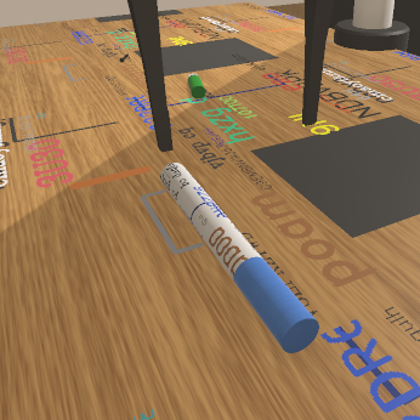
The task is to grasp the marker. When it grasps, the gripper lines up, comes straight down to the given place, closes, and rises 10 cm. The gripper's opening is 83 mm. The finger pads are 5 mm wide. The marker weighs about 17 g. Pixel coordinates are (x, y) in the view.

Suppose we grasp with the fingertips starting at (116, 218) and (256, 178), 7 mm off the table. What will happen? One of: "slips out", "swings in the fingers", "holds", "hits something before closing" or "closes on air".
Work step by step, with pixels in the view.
Way in: clear.
The fingers overlap it by 9 mm from their tips.
Width at the pads: 15 mm
Once gripped, the pads press on it head-on.
Weight: about 17 g
Center of mass: (222, 236), 43 mm horizontally from the middle of where it's gripped
The pads can hold that.
Answer: holds
